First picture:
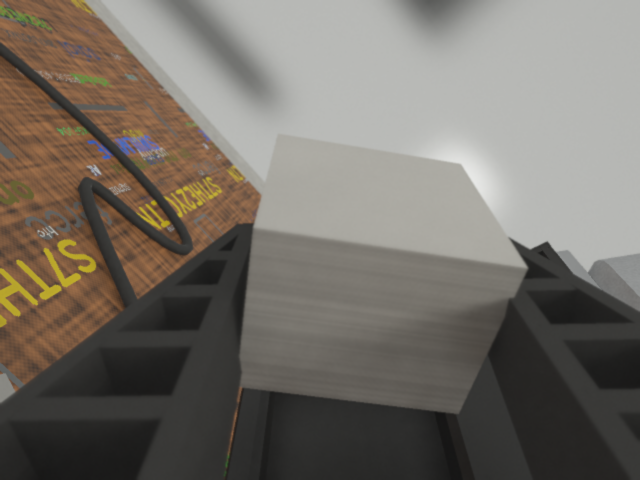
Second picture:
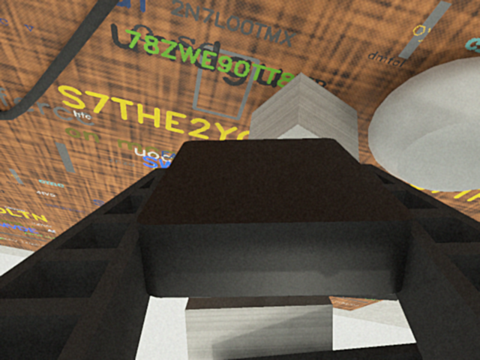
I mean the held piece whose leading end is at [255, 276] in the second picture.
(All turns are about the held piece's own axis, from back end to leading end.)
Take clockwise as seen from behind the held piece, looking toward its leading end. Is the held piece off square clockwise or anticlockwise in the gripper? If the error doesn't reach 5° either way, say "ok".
ok
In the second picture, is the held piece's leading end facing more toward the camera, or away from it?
Toward
